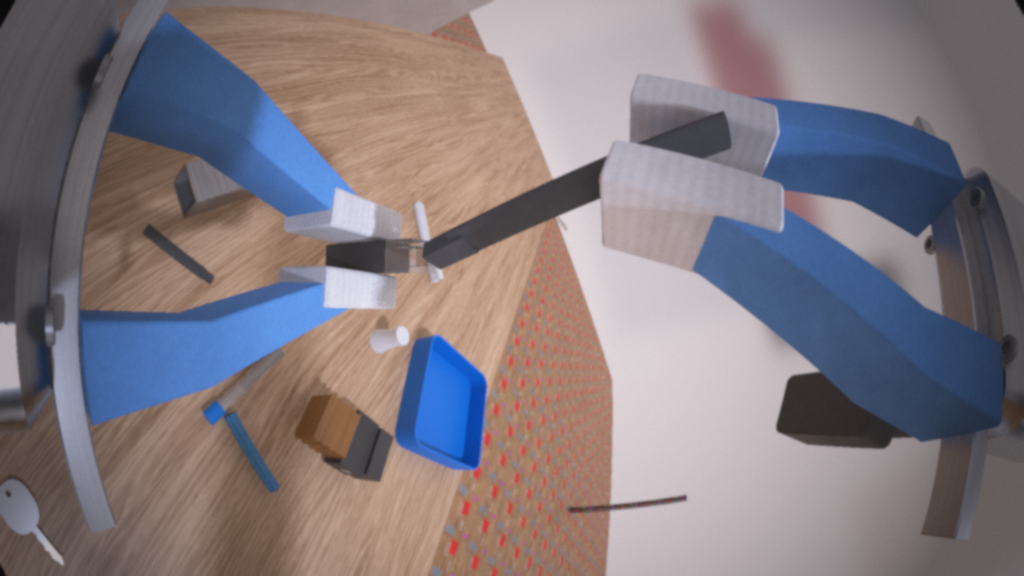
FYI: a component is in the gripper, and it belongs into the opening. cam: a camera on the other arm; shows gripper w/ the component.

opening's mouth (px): [424, 256]
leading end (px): [431, 256]
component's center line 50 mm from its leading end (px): [660, 155]
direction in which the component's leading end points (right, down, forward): [-0.85, 0.31, 0.42]
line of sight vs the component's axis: 55.1 deg
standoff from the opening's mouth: 7.5 mm
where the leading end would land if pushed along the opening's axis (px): [405, 257]
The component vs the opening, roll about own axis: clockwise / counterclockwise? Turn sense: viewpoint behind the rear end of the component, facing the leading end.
clockwise
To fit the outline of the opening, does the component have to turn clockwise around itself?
no
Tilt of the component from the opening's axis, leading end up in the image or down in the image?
down
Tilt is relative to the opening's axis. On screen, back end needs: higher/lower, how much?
Lower, 20.5°
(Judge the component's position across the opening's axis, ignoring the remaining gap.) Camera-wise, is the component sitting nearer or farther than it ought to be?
nearer
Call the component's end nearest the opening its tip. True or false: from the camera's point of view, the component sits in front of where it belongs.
True
